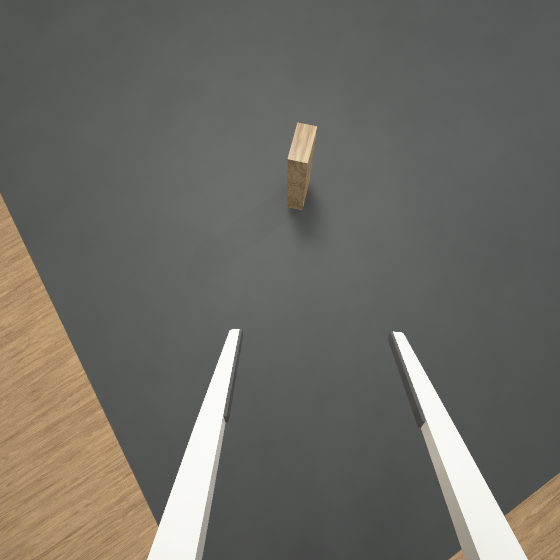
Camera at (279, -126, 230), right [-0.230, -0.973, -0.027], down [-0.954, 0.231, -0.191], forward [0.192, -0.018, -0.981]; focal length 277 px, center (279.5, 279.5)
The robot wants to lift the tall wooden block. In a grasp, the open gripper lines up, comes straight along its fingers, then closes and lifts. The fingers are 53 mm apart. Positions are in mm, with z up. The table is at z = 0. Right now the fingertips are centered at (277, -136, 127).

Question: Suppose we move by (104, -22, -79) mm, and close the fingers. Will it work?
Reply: No.
